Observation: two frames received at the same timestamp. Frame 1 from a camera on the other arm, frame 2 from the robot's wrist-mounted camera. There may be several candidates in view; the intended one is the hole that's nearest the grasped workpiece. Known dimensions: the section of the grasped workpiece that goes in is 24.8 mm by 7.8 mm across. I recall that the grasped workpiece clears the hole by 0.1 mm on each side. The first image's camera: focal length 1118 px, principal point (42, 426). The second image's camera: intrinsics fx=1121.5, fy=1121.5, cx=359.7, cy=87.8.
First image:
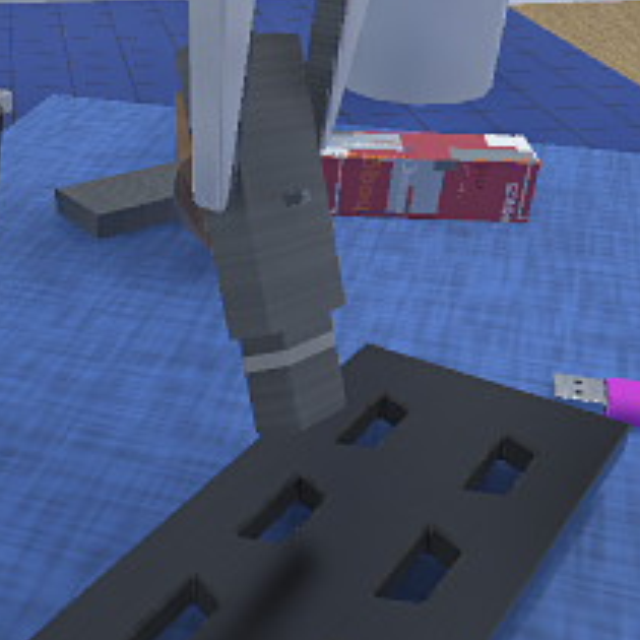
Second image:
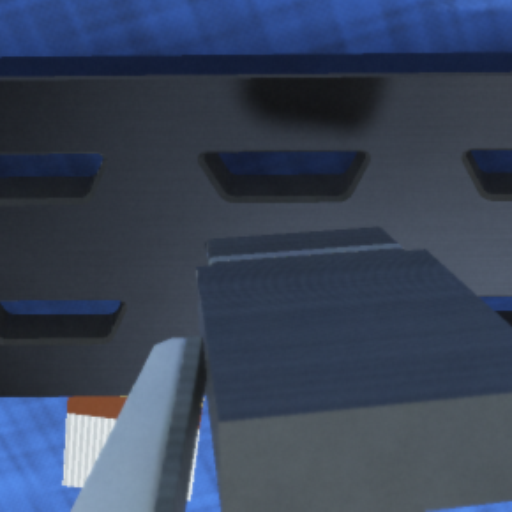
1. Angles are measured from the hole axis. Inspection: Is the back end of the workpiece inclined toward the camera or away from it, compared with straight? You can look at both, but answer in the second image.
The back end is inclined 25° toward the camera.
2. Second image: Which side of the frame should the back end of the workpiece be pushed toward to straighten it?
Left
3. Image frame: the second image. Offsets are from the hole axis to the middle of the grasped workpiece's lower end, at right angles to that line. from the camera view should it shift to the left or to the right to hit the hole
to the left
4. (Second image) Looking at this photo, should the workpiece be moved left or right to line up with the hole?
It should be moved left.
